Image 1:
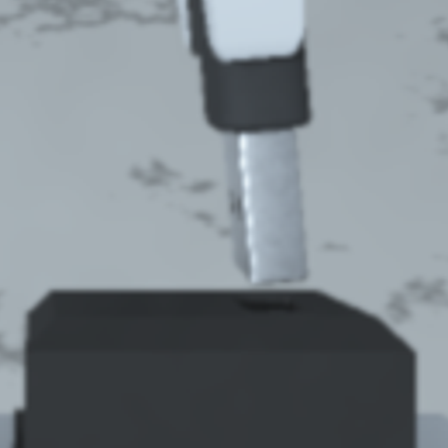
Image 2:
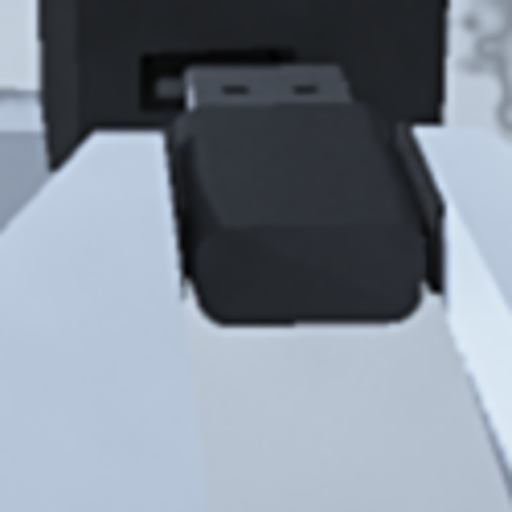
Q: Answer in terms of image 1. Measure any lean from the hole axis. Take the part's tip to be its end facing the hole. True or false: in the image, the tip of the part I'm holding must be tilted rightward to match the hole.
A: False
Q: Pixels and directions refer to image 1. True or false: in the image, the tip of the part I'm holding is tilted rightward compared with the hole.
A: True
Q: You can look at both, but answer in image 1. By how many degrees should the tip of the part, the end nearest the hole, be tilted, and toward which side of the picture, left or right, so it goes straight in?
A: 5° to the left
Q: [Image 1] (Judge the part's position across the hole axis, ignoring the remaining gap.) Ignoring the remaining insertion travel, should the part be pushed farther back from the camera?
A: No.
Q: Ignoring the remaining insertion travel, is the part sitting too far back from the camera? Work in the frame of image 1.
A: Yes.
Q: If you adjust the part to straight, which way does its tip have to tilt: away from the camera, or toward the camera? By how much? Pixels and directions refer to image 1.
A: Toward the camera, 5 degrees
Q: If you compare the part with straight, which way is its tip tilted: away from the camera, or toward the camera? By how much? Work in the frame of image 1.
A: Away from the camera, 5 degrees
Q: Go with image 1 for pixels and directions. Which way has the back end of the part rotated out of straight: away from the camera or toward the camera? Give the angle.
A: Toward the camera, 5°
